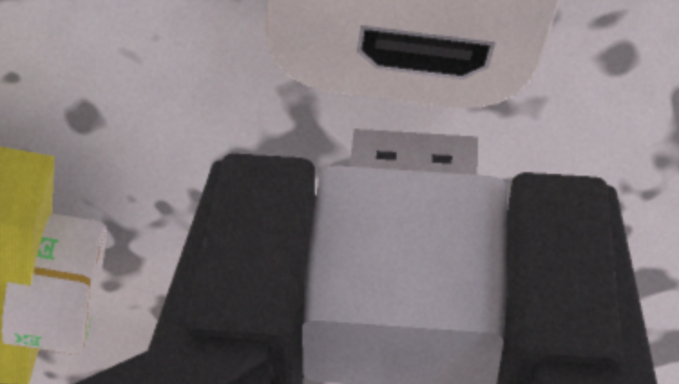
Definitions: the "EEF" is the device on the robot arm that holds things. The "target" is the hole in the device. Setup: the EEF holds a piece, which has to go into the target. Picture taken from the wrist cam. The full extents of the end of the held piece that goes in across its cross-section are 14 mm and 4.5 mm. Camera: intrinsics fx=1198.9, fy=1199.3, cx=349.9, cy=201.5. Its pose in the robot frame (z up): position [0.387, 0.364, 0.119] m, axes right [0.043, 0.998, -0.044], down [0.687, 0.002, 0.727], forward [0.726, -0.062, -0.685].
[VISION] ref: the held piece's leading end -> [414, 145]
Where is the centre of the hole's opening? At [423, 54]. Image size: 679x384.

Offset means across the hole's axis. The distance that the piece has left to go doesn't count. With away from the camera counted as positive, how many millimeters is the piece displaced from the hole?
6 mm
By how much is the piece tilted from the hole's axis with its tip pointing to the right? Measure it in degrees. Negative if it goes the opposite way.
2.2
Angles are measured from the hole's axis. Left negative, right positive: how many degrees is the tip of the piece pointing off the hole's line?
2.2°
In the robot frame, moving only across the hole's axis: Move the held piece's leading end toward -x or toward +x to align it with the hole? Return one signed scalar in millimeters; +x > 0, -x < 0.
-6
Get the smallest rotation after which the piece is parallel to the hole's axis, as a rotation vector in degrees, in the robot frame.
[-2, 1, 0]
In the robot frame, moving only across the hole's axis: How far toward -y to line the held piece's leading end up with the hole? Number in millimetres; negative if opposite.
-1
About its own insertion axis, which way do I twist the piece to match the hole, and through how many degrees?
Clockwise, through 6.6 degrees.
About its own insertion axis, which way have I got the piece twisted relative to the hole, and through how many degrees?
Counterclockwise, through 6.6 degrees.
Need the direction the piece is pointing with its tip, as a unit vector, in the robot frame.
[0.01, 0.04, -1.00]
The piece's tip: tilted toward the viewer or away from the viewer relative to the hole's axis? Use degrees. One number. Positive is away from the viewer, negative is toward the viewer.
0.5
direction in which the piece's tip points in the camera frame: [0.08, -0.72, 0.69]
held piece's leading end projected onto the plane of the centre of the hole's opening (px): [415, 90]
